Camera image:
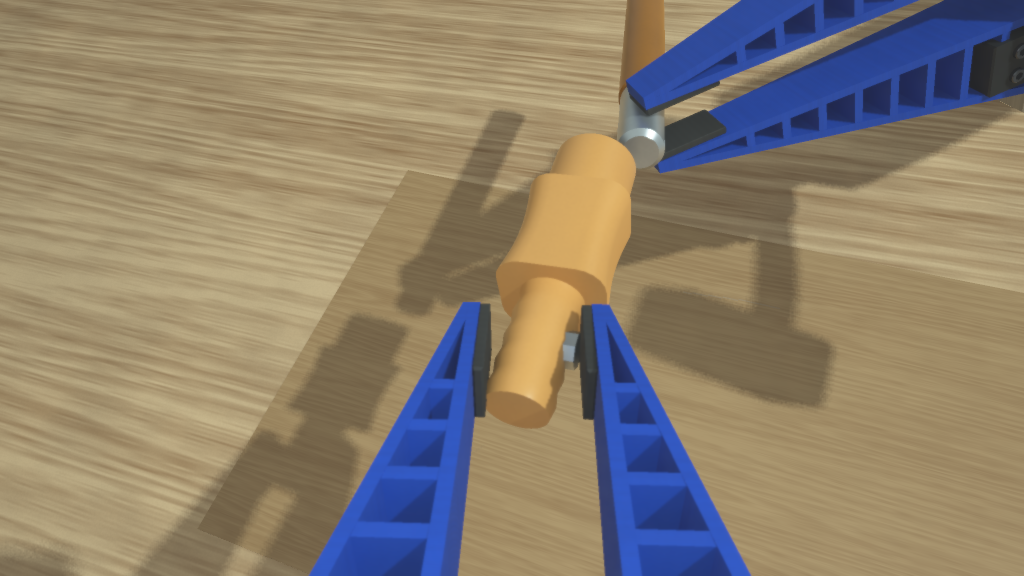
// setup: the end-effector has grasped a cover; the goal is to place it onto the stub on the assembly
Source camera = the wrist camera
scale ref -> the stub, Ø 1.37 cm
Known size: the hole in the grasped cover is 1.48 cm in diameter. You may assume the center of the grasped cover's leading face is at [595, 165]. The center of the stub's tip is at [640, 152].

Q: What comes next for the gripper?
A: Tilt the cover's back end 8° right and 10° towards the camera, pivoting on its leading end. Move the cover 12.0 mm right and 1.3 mm towards the camera. Then push it straight on.
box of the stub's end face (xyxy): [621, 136, 658, 168]
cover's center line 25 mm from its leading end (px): [575, 228]
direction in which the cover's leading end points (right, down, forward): [0.28, -0.75, 0.59]
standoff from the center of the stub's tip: 6.0 mm
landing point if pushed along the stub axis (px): [597, 154]
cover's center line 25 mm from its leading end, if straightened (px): [589, 217]
